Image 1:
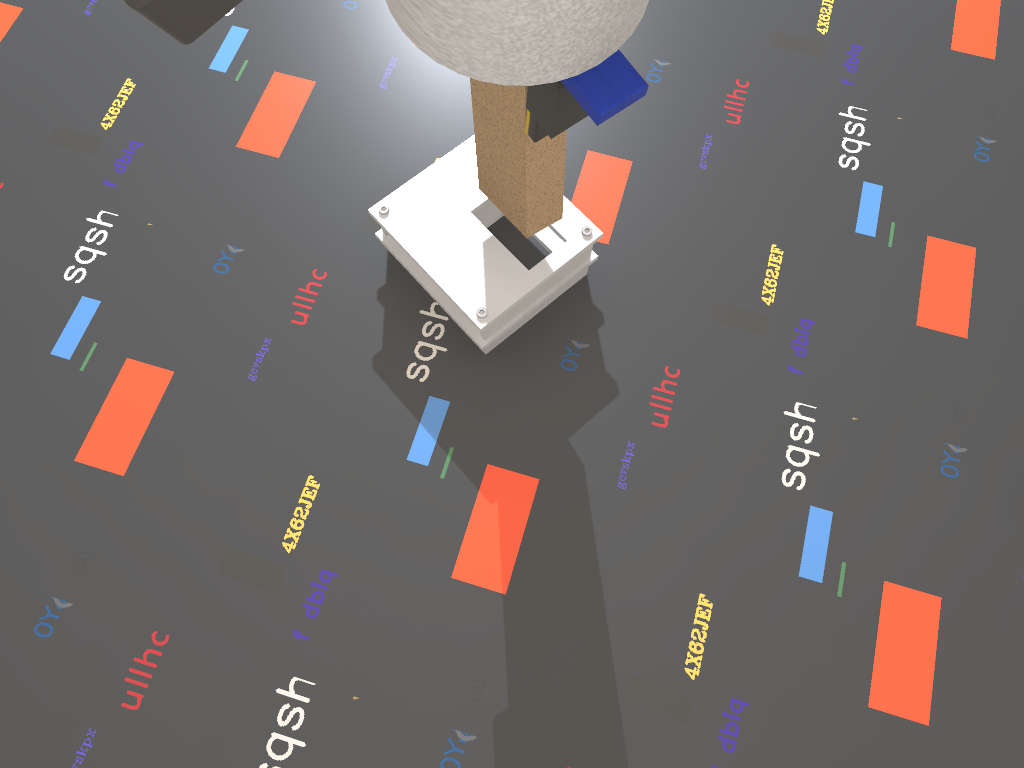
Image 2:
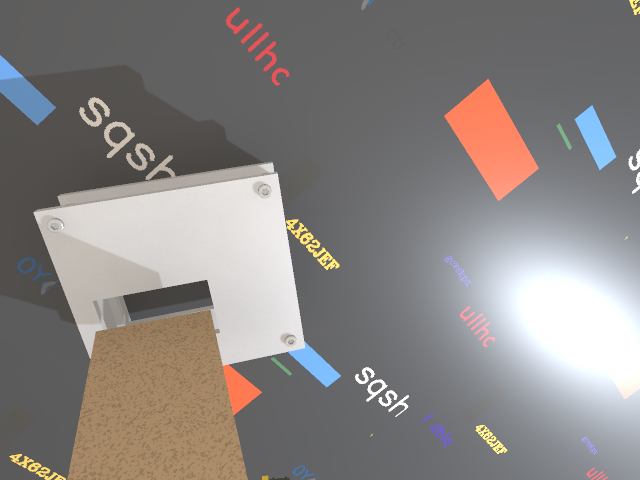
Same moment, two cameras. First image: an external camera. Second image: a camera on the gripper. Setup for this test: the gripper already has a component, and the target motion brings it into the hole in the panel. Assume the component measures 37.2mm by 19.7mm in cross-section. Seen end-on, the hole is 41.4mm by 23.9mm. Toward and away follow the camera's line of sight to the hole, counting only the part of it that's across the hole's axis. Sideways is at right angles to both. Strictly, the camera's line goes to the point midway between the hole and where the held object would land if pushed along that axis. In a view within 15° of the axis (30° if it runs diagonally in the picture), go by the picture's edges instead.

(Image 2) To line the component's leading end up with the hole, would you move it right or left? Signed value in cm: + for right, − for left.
-0.3

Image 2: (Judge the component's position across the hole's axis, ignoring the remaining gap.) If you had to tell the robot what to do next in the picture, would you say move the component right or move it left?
I'd say move it left.

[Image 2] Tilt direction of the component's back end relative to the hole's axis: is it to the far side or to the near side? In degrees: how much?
0°

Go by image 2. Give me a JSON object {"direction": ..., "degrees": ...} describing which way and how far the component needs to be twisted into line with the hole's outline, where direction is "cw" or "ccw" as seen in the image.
{"direction": "ccw", "degrees": 6}

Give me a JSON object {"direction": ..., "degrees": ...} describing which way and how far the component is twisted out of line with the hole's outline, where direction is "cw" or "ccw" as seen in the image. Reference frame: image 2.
{"direction": "cw", "degrees": 6}

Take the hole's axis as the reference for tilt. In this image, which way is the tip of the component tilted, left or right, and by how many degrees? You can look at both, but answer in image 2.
Left, 10 degrees

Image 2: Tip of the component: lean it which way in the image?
Right

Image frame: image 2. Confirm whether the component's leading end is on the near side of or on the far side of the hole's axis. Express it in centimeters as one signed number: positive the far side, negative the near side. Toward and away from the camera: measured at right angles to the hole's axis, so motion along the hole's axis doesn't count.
0.1

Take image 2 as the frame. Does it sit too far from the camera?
Yes.
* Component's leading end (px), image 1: [520, 203]
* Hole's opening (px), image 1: [518, 226]
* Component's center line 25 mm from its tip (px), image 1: [519, 161]
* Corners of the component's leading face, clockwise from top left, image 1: [479, 188], [513, 170], [562, 218], [526, 238]
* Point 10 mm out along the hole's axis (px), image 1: [518, 214]
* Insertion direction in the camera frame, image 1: [-0.01, 0.35, 0.94]
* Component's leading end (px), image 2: [159, 343]
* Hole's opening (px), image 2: [159, 317]
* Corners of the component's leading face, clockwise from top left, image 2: [95, 331], [210, 309], [216, 353], [108, 377]
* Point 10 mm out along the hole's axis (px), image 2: [154, 331]
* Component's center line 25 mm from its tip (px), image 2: [161, 392]
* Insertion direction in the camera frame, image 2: [-0.18, -0.35, 0.92]
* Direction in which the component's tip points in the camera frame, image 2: [-0.34, -0.40, 0.85]
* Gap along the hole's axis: 1.4 cm
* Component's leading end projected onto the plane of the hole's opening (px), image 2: [165, 322]
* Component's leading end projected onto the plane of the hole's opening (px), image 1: [519, 220]

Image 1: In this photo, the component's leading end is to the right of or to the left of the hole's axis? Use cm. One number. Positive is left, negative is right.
0.0
